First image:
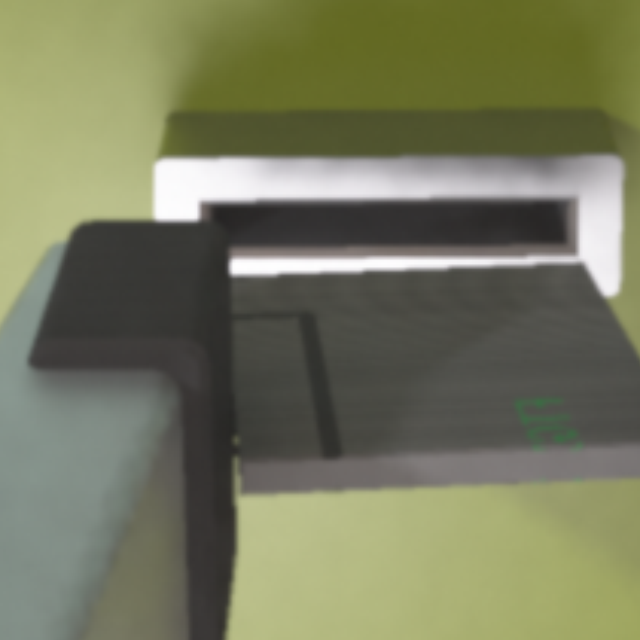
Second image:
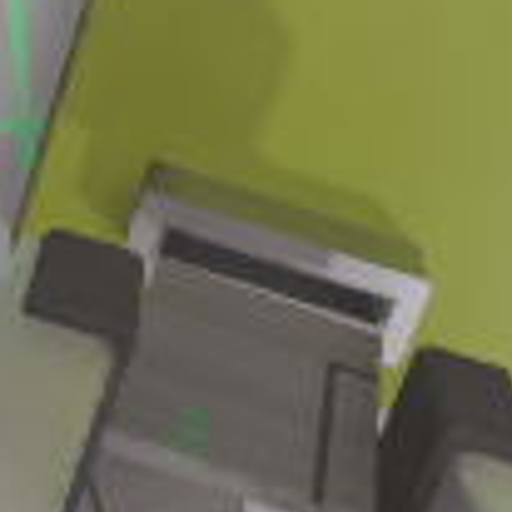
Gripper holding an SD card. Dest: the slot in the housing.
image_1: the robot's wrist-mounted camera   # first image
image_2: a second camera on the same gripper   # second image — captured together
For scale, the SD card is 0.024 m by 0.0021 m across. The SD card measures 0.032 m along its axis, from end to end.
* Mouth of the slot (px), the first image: (389, 228)
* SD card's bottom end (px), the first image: (405, 281)
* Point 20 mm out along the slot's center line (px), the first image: (396, 349)
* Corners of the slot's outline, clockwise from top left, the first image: (207, 208), (570, 204), (569, 249), (209, 252)
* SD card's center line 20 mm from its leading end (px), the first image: (440, 388)
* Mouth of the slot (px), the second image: (273, 280)
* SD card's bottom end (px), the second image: (267, 304)
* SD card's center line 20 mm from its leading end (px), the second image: (247, 408)
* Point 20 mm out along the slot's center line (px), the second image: (275, 365)
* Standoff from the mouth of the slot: 8.0 mm
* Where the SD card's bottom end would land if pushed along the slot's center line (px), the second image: (267, 272)
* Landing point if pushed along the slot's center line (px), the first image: (402, 236)
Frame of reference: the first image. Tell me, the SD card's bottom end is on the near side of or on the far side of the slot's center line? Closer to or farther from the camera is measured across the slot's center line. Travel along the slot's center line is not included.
Far side
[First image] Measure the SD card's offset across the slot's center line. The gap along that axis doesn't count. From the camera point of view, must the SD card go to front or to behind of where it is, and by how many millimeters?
To front, 0.6 mm
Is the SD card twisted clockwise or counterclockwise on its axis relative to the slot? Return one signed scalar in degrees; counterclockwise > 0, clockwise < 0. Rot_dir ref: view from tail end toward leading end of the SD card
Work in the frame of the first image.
0
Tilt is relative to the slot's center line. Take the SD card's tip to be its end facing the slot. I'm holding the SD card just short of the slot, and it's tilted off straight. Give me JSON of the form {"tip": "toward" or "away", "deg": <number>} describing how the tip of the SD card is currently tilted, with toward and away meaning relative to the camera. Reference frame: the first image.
{"tip": "away", "deg": 5}
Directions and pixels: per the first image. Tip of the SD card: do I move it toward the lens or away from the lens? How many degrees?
Toward the lens, 5°
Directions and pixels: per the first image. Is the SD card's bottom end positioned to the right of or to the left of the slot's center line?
Right
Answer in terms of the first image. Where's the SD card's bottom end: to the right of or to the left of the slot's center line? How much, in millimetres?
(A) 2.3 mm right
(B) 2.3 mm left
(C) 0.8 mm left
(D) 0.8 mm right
D
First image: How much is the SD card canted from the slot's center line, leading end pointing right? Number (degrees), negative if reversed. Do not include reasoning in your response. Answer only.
-5
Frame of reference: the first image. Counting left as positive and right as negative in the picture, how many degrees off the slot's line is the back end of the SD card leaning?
-5°
